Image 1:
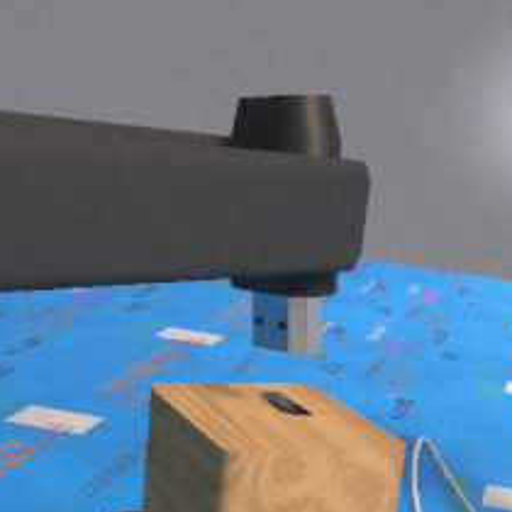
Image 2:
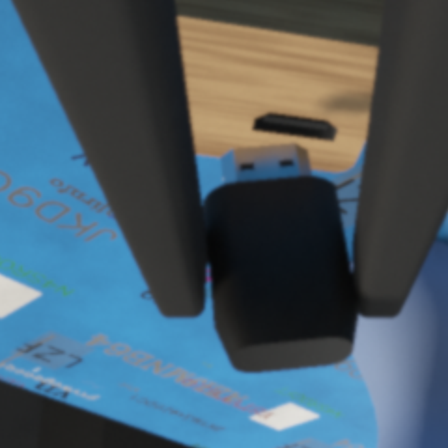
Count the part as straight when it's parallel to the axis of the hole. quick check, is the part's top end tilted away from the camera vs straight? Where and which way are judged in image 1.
yes
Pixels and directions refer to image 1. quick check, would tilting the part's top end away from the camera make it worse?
yes
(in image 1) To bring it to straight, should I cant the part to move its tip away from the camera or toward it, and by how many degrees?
Tip away from the camera, 4°
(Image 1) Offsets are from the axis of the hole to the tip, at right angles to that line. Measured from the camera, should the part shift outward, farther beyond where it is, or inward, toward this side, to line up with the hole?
Outward
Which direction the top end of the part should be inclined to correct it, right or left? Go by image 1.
It should be inclined to the right.
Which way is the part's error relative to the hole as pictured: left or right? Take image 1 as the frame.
Left
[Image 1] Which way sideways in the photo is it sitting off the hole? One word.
left
